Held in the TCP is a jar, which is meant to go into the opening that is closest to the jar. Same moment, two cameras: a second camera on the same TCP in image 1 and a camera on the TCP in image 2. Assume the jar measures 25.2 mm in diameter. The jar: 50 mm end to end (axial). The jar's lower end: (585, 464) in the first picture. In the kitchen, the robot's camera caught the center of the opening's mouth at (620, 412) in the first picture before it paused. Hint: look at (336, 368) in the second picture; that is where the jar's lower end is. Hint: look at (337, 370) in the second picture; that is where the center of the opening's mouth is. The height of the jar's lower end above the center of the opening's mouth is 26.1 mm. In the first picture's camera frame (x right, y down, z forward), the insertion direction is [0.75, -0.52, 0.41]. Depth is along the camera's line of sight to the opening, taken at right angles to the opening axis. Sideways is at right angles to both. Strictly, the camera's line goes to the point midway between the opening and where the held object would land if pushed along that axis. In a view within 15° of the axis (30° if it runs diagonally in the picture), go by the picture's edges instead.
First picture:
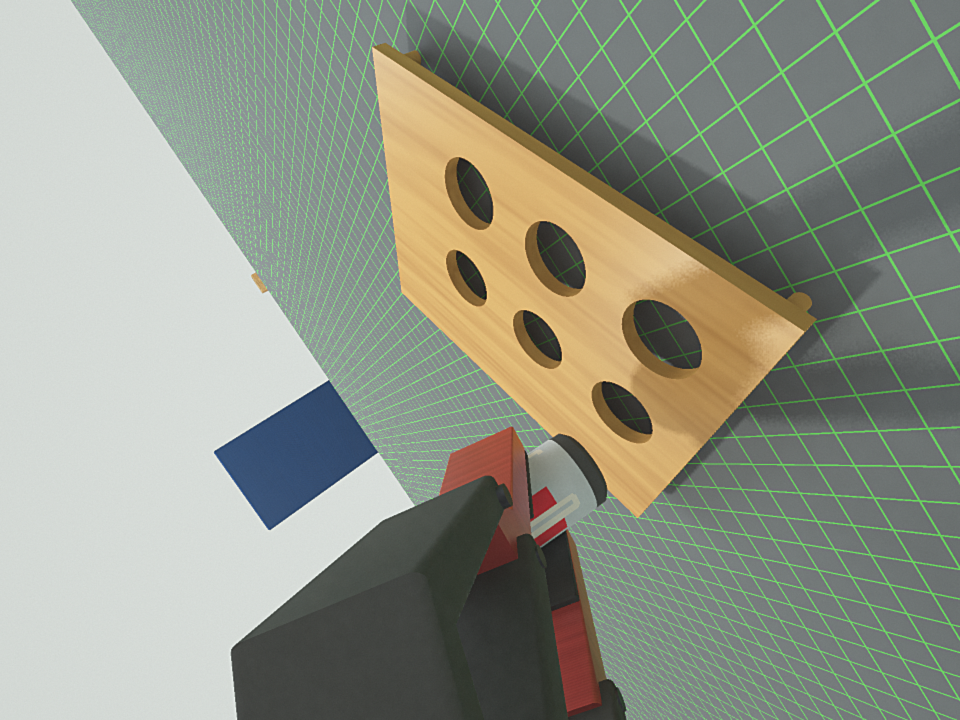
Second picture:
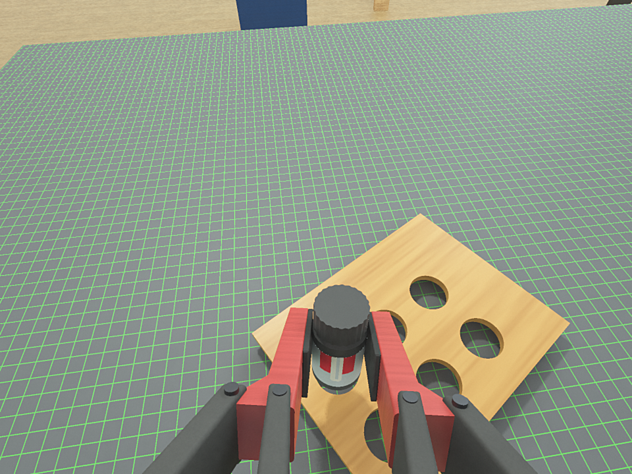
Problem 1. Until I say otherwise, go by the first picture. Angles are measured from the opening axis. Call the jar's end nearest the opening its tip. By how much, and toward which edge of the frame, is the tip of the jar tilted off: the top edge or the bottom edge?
7° toward the bottom edge
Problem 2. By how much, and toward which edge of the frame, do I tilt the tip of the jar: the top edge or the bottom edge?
7° toward the top edge
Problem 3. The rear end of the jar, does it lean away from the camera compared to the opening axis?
Yes
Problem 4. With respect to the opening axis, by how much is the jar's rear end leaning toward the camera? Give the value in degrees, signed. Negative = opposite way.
-10
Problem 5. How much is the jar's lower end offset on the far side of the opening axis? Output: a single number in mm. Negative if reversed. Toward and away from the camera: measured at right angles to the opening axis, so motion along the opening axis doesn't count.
-5.1
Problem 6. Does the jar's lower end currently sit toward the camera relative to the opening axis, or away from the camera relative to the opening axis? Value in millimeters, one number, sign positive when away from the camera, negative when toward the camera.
-5.1
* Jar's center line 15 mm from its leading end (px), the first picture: (546, 490)
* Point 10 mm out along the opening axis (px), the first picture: (601, 429)
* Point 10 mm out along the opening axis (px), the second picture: (337, 365)
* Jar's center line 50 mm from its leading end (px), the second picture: (341, 305)
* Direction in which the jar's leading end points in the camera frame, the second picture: [-0.01, 0.78, 0.63]
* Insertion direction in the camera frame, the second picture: [0.01, 0.62, 0.78]
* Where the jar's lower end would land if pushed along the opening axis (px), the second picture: (334, 382)
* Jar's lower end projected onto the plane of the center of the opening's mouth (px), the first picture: (636, 417)
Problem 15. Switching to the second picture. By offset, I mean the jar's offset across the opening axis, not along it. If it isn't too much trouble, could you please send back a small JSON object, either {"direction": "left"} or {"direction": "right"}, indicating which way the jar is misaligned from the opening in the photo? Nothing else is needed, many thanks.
{"direction": "left"}
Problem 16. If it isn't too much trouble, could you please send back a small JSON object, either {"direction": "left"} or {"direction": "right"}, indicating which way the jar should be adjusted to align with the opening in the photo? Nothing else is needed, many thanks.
{"direction": "right"}
